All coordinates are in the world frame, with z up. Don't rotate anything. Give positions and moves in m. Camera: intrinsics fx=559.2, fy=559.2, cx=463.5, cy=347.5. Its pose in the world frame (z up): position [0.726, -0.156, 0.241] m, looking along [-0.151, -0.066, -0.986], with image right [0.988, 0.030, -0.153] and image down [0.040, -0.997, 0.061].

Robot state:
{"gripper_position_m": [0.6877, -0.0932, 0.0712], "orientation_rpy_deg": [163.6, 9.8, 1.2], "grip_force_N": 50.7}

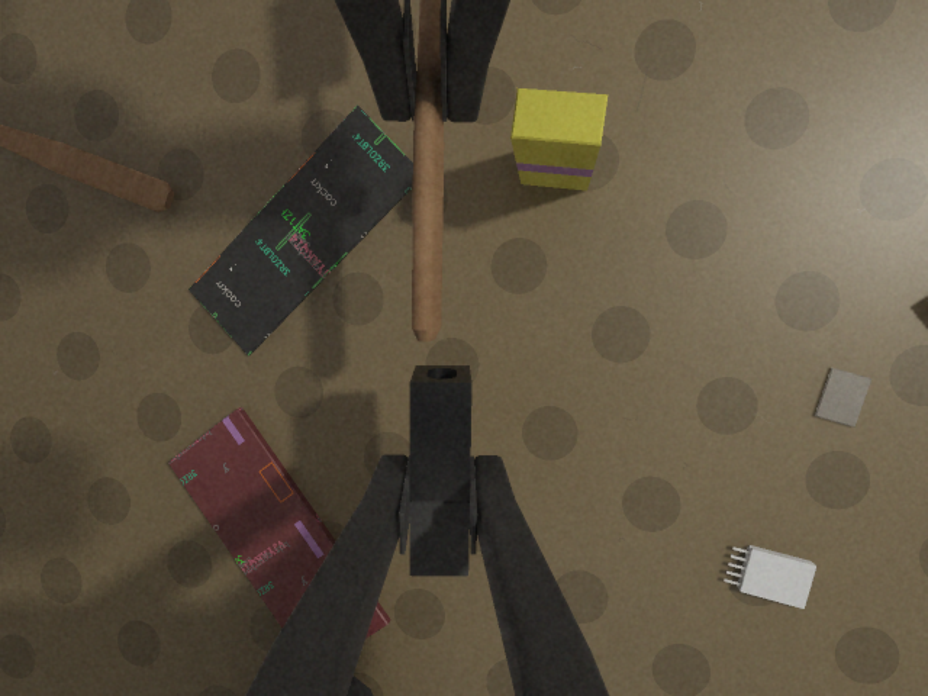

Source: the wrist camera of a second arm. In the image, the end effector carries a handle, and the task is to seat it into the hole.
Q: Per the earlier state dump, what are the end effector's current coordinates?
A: [0.6877, -0.0932, 0.0712]
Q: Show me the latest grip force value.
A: 50.7 N
